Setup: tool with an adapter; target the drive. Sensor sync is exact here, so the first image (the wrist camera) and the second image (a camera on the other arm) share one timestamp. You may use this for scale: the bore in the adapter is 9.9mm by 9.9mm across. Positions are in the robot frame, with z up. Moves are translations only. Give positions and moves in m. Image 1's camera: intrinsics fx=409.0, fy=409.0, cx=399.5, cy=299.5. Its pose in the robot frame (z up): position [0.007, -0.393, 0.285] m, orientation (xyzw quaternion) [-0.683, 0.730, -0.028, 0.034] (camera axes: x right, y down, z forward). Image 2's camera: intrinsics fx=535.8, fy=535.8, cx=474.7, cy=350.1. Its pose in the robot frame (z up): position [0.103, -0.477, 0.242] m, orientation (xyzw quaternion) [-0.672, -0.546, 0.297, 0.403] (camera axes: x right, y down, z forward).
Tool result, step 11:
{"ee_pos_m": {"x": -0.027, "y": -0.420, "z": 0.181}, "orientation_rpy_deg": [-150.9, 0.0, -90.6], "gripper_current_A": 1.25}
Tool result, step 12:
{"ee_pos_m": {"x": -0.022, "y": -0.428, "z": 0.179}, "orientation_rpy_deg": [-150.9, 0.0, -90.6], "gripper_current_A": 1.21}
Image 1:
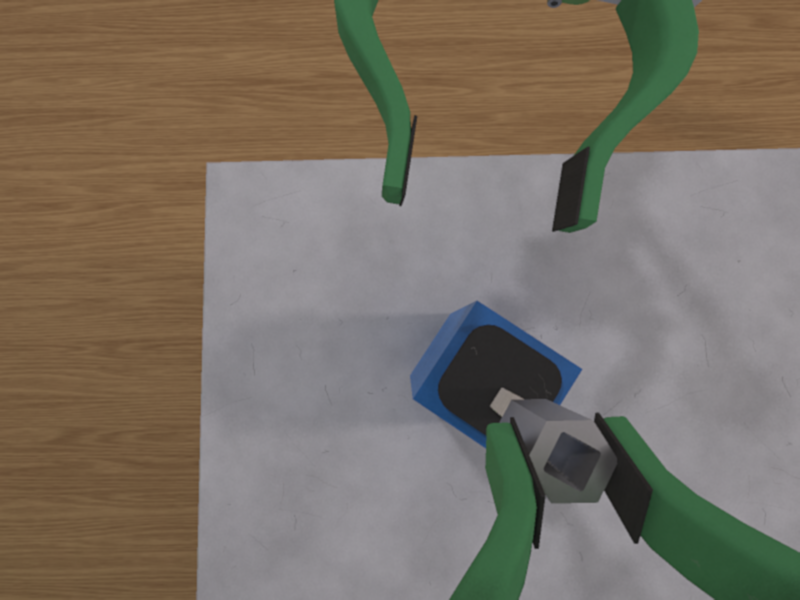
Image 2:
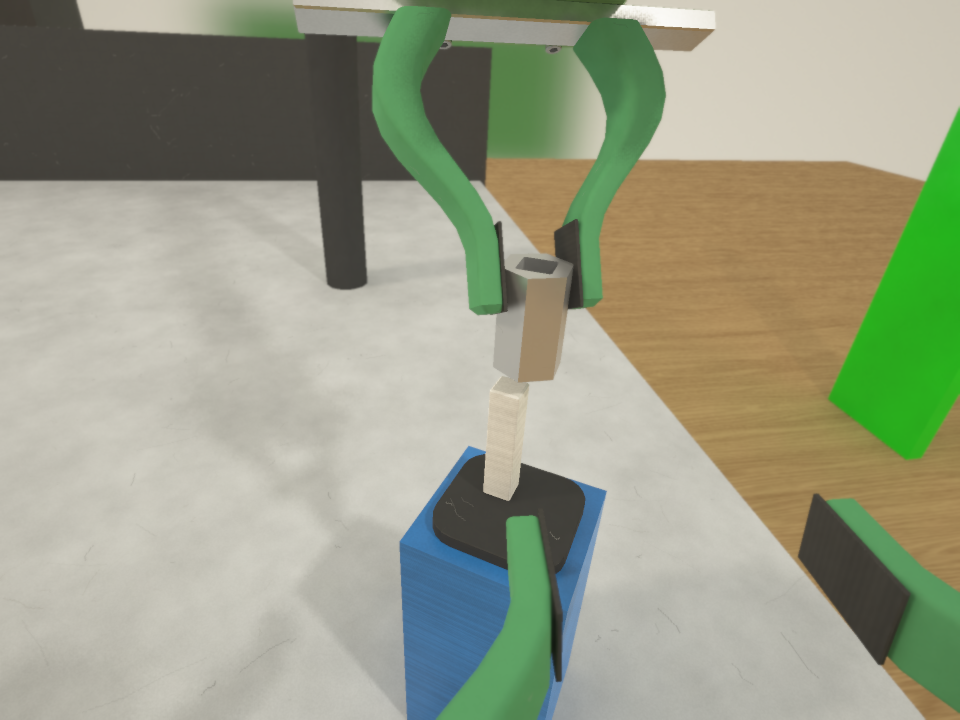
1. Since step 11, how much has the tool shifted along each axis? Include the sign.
{"x": 0.005, "y": -0.008, "z": -0.002}
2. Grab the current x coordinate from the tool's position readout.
-0.022 m
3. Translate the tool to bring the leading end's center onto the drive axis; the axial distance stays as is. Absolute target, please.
{"x": -0.022, "y": -0.433, "z": 0.179}
